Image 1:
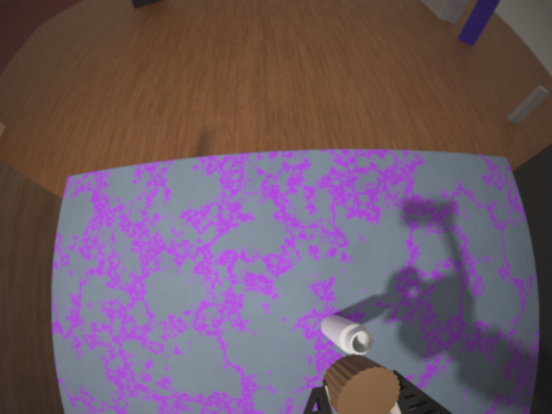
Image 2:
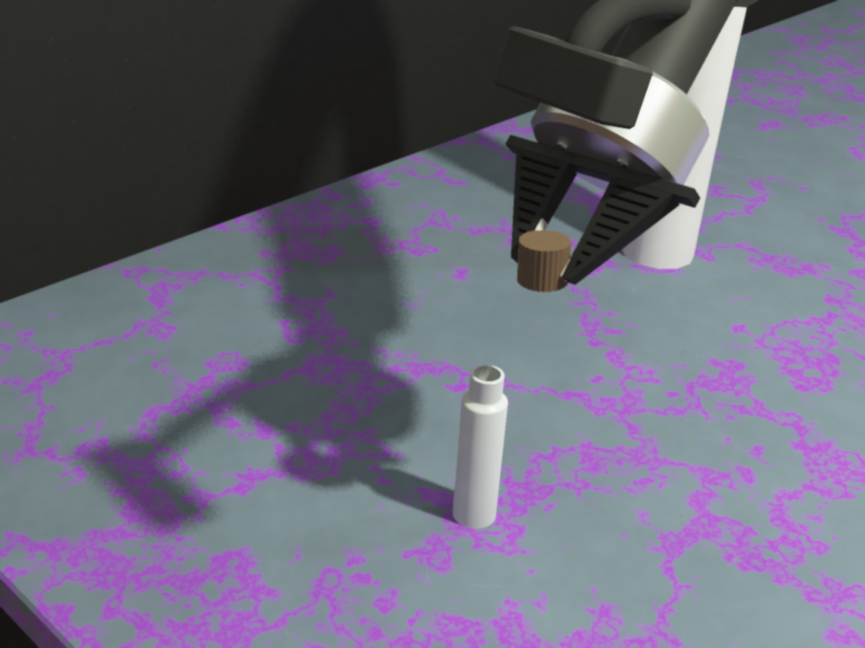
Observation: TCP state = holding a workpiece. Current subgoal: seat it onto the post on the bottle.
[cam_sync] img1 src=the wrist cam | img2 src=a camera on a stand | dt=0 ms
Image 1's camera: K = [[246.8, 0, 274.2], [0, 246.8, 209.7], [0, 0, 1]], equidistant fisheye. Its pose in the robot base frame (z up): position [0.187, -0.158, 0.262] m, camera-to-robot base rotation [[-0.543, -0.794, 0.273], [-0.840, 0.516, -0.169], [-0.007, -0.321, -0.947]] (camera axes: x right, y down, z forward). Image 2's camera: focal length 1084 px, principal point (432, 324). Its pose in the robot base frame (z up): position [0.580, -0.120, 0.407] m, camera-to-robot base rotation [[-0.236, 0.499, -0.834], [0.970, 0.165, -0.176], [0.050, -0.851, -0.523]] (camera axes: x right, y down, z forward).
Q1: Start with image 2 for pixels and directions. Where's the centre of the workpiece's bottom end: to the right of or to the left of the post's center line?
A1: right
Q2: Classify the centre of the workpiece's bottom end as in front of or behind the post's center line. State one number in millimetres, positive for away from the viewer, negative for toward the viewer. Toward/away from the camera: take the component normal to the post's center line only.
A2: -17.9
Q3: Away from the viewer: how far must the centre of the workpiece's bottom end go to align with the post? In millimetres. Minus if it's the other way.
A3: 17.9
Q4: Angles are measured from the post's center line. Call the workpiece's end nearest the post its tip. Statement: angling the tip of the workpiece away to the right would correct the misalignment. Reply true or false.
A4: false
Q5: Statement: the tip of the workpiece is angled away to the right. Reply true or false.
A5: true
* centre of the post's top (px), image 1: (361, 343)
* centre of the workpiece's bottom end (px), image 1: (349, 380)
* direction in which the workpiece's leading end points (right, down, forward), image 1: [-0.06, 0.32, 0.95]
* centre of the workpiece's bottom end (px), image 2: (542, 280)
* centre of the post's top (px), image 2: (487, 373)
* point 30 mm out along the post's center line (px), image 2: (491, 324)
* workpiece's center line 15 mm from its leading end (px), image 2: (544, 251)
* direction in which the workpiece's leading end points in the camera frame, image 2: [0.00, 0.88, 0.48]
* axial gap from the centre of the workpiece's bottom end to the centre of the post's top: 67.5 mm
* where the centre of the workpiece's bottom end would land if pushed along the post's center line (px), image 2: (528, 398)
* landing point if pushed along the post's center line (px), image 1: (321, 347)
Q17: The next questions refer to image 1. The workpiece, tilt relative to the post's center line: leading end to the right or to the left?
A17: left
